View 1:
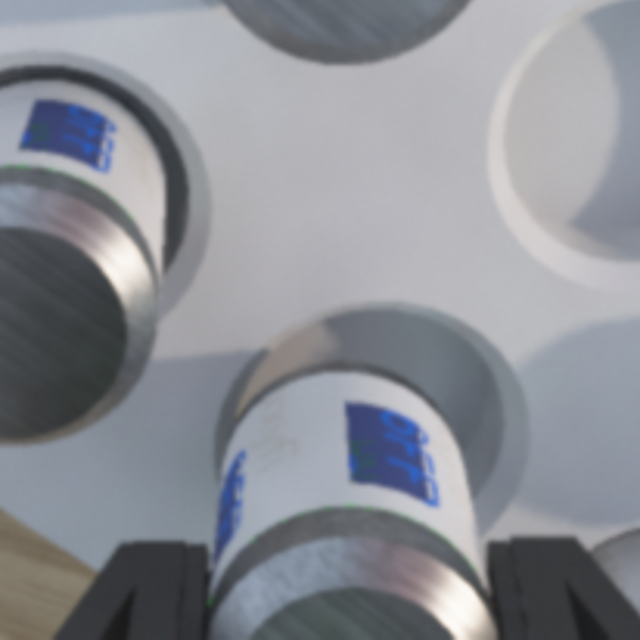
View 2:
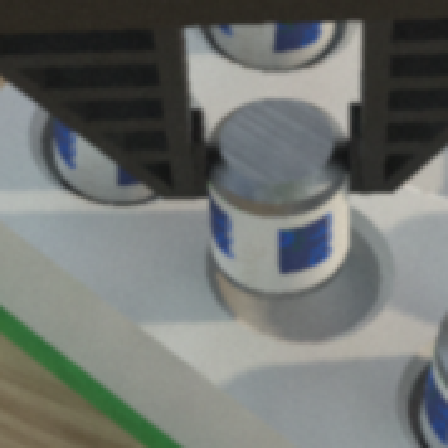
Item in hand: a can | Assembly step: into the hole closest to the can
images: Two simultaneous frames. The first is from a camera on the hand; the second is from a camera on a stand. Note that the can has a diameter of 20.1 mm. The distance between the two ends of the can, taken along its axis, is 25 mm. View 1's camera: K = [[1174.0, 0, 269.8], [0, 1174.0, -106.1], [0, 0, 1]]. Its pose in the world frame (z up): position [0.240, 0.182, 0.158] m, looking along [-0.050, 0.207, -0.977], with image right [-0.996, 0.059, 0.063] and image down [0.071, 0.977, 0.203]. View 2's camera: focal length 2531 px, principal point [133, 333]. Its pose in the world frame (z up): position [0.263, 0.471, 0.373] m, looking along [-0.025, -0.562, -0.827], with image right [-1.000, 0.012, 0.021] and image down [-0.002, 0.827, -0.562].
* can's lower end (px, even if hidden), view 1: [341, 456]
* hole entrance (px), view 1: [373, 446]
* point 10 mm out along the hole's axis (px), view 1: [392, 528]
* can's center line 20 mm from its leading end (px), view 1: [350, 634]
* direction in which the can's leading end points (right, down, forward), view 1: [0.03, -0.14, 0.99]
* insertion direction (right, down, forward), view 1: [-0.06, -0.20, 0.98]
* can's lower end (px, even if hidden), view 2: [280, 255]
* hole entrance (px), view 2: [300, 266]
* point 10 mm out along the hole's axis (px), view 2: [305, 226]
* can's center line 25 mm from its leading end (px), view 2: [276, 142]
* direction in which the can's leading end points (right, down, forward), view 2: [0.07, 0.61, 0.79]
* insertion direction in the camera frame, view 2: [-0.02, 0.56, 0.83]
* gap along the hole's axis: 1.9 mm
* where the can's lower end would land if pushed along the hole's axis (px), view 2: [279, 263]
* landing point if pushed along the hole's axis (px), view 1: [338, 442]

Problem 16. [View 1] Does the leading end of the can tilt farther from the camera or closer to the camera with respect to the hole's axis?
farther

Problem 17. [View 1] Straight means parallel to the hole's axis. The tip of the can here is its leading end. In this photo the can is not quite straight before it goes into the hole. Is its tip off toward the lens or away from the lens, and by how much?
Away from the lens, 4°

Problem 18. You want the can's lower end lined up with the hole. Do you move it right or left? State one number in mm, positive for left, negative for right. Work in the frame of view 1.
-2.9

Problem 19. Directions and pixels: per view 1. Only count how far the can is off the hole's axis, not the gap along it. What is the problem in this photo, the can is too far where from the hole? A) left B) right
A

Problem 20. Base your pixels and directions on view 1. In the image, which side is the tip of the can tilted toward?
Right

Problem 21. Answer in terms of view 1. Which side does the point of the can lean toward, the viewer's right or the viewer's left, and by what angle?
The viewer's right, 4°
